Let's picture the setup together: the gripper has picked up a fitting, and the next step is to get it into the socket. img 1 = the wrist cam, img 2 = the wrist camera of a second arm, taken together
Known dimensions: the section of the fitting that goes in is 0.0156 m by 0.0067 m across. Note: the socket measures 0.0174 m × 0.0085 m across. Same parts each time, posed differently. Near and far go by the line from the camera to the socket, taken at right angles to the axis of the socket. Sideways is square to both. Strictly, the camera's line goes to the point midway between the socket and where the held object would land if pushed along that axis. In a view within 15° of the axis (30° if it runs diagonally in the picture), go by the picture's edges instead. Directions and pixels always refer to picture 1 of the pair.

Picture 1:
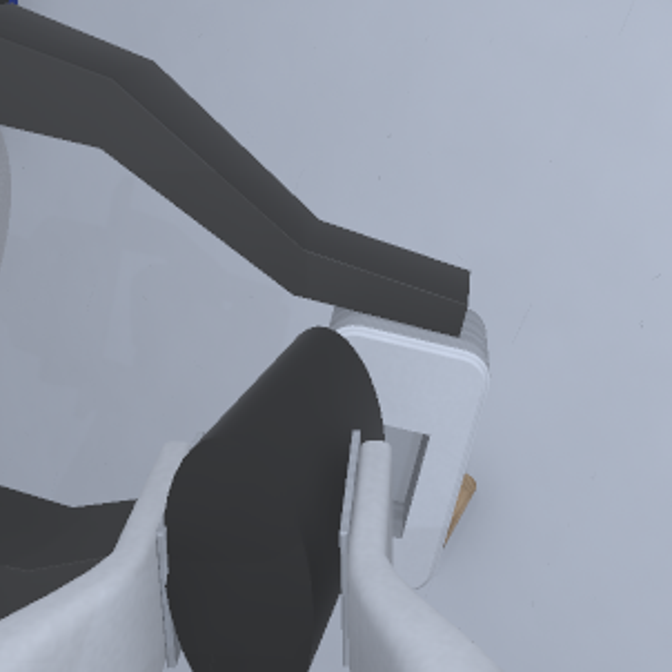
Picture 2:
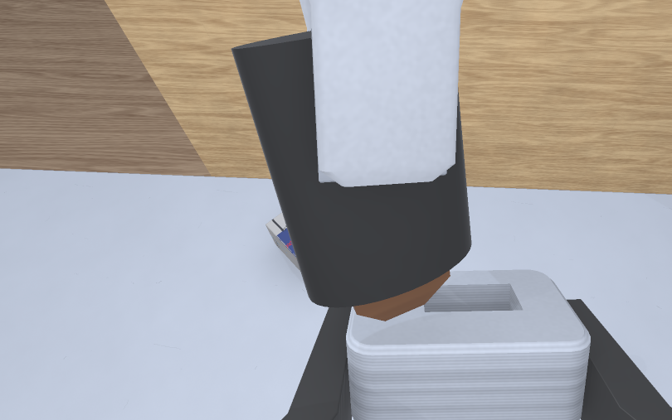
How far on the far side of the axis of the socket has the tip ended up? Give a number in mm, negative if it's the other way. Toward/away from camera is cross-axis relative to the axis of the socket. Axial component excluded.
-13
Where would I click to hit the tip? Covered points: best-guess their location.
[346, 405]
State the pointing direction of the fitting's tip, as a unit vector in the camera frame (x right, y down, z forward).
[0.13, -0.07, 0.99]

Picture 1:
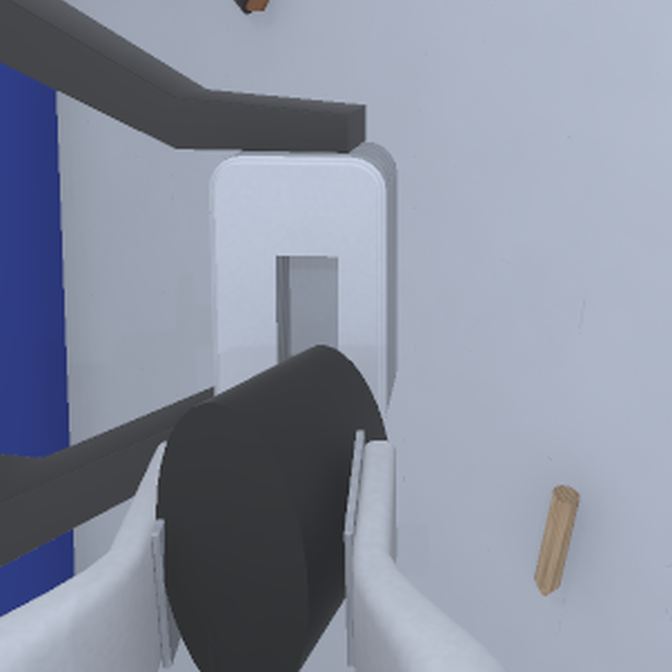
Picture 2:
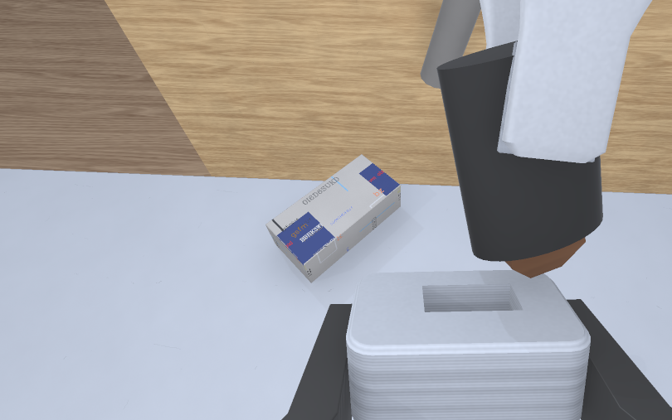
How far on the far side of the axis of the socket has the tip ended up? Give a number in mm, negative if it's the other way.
12
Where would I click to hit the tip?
[354, 434]
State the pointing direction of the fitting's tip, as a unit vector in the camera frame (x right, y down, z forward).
[0.17, 0.08, 0.98]

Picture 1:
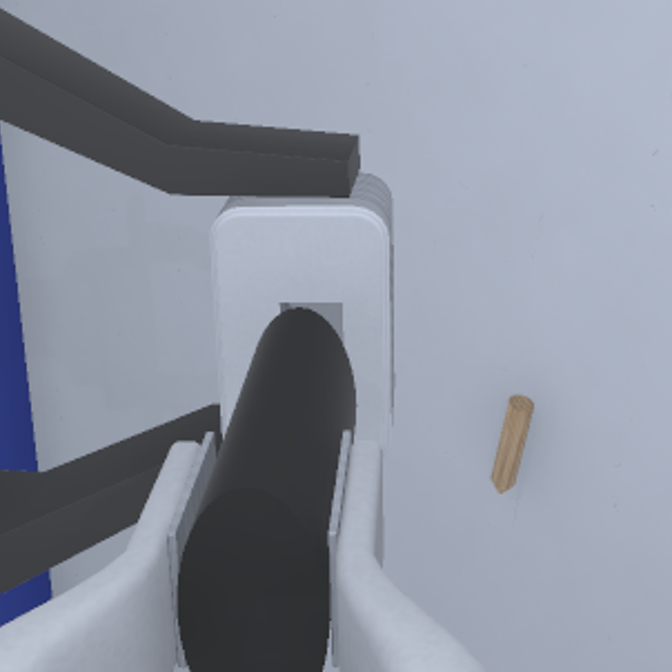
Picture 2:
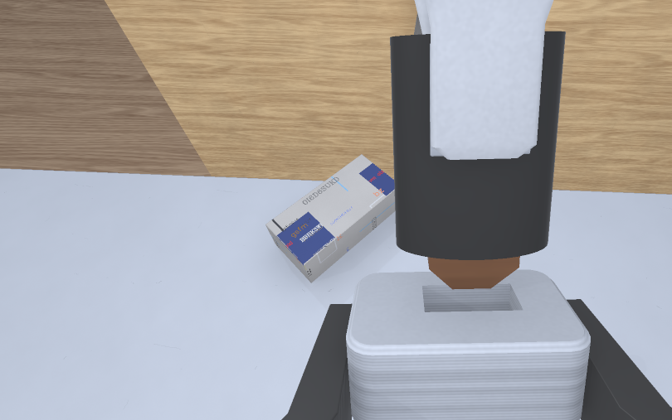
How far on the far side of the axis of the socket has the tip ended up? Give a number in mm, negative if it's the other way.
0
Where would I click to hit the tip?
[310, 369]
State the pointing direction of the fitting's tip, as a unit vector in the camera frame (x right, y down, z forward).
[-0.01, -0.26, 0.97]

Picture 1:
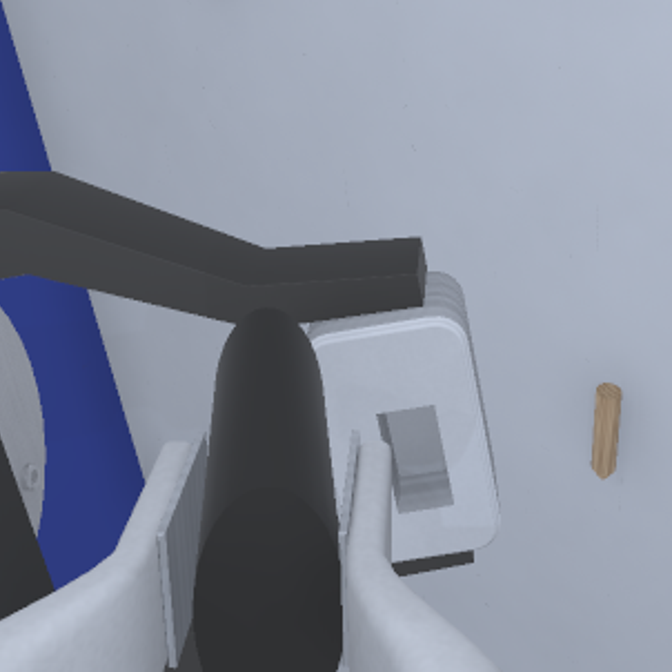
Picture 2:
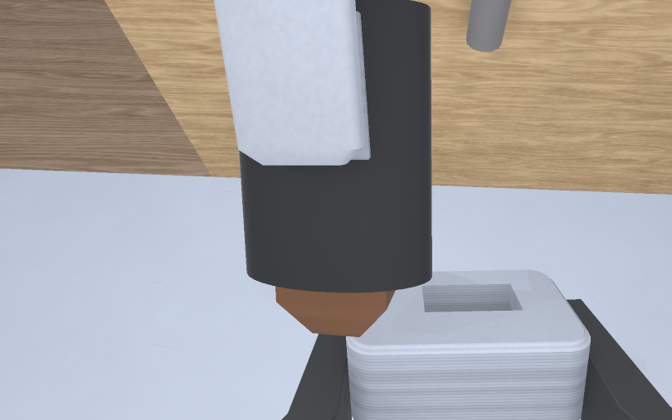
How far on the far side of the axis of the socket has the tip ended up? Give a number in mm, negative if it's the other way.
-16
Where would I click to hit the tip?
[269, 370]
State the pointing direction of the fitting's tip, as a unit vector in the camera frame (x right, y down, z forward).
[-0.17, -0.26, 0.95]
